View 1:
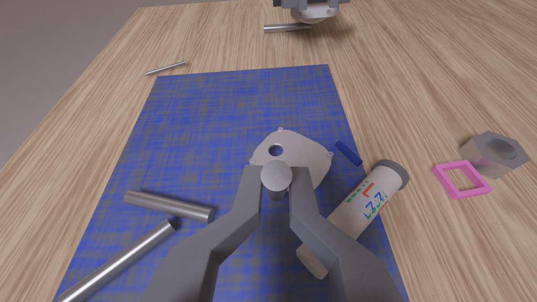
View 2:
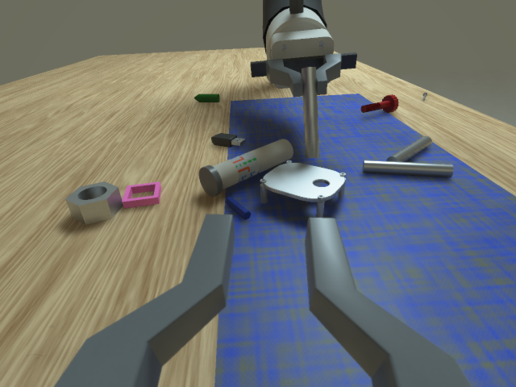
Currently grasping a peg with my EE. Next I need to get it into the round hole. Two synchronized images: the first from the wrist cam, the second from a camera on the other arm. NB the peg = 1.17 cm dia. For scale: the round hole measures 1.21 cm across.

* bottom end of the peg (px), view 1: [275, 192]
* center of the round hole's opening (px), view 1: [275, 149]
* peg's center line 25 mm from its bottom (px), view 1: [275, 189]
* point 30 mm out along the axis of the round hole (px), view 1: [274, 124]
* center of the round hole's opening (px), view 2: [321, 183]
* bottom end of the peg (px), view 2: [312, 157]
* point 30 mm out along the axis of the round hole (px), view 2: [323, 145]
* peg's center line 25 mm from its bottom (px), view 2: [311, 127]
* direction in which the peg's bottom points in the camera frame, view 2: [0.08, 0.98, 0.18]
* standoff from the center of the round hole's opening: 3.5 mm
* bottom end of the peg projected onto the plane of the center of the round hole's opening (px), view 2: [312, 161]
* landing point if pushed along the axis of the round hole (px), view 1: [275, 195]

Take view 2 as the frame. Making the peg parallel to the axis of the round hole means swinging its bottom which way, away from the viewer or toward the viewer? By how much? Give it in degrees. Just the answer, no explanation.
19° away

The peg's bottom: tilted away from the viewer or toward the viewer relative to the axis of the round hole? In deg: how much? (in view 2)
19° toward

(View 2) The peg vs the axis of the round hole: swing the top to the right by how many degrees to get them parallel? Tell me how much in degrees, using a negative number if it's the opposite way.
5

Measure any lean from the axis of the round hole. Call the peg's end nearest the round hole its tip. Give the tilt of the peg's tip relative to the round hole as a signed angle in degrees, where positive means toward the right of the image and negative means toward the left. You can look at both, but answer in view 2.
+5°

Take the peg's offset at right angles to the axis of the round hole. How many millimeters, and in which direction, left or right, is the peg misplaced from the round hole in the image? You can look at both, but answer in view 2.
7.8 mm, left

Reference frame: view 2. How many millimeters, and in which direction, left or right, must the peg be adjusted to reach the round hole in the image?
7.8 mm, right

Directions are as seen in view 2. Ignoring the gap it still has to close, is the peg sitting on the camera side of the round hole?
No

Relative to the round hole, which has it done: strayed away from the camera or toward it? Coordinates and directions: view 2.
away
